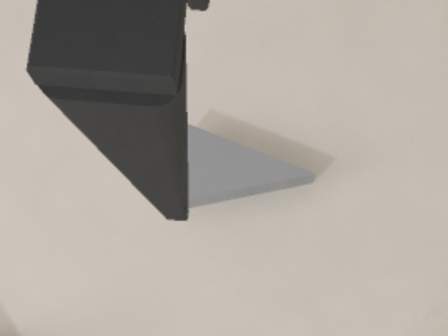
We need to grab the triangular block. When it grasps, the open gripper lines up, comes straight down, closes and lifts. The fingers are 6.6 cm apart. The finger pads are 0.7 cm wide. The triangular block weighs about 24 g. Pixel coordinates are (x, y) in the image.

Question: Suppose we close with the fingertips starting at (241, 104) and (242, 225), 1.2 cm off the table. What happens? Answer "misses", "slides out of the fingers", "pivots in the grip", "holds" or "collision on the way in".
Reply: slides out of the fingers
